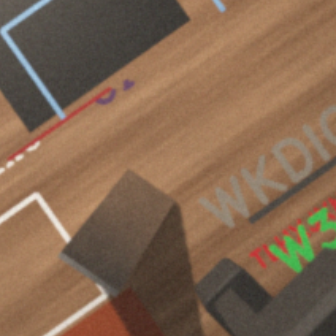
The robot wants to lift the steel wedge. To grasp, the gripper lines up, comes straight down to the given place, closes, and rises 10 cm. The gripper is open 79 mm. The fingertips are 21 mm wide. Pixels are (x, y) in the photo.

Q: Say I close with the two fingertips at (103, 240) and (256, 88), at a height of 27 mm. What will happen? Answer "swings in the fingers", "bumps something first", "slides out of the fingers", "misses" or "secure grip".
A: bumps something first
